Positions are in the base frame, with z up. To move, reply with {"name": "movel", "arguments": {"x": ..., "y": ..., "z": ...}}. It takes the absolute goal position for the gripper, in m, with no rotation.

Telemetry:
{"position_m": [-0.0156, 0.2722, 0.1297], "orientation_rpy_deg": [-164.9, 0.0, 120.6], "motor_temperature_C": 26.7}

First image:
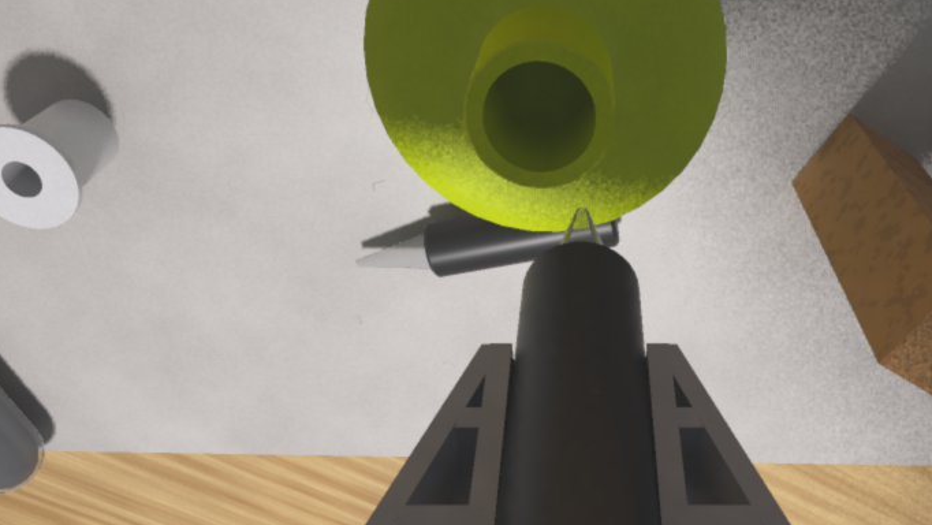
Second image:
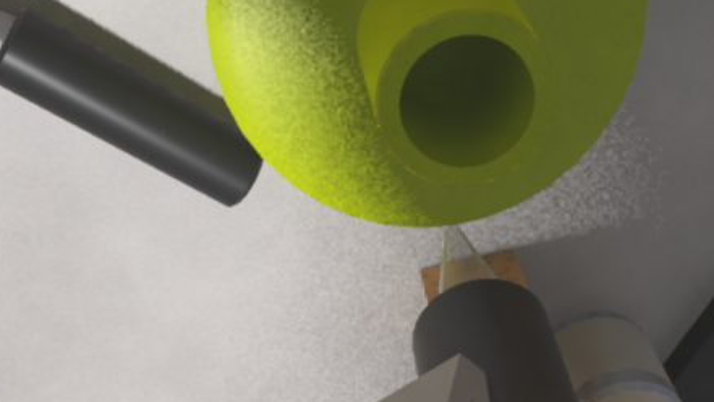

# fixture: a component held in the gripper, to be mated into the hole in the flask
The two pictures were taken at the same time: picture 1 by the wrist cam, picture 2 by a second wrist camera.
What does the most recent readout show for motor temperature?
26.7 C
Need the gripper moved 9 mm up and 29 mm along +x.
{"name": "movel", "arguments": {"x": 0.0134, "y": 0.2722, "z": 0.1387}}
